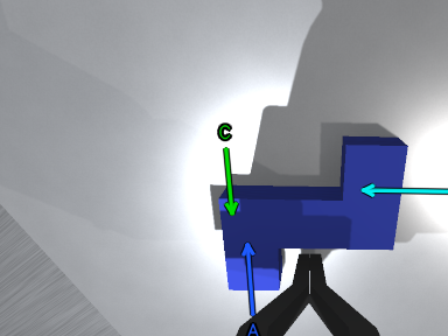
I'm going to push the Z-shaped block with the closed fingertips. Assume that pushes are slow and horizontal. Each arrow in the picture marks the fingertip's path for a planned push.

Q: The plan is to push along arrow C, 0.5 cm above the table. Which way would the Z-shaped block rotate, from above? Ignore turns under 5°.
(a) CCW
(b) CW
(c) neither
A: a
